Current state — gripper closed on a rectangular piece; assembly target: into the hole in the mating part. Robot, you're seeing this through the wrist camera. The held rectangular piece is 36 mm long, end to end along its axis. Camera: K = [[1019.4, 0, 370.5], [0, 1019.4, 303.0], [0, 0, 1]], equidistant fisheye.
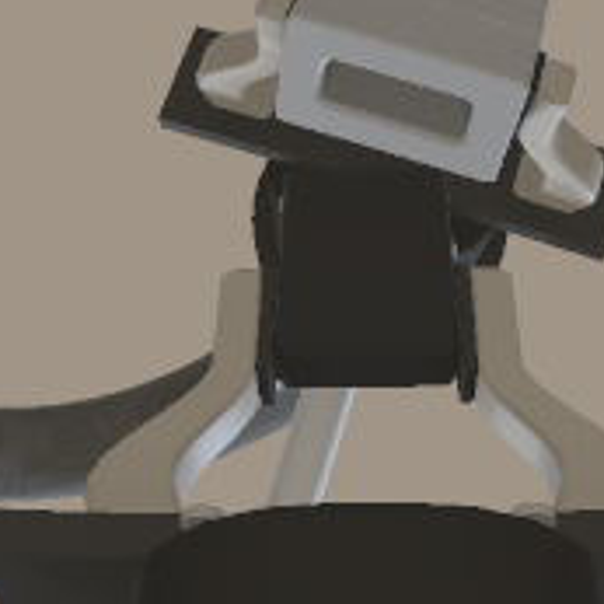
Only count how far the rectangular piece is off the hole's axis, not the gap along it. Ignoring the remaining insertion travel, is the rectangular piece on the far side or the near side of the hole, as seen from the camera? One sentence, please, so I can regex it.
It is on the far side.
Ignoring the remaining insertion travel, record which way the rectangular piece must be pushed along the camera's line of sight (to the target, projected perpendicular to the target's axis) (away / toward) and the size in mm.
Toward, 3 mm
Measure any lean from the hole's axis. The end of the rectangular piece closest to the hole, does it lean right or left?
It leans left.
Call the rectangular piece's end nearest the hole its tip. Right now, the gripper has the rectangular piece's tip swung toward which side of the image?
Left
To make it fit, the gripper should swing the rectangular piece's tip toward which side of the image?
Right
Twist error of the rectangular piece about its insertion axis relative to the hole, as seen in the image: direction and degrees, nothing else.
counterclockwise 9°
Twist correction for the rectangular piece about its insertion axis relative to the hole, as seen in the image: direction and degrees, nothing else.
clockwise 9°
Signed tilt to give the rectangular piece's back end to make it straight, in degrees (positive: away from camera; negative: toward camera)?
+7°
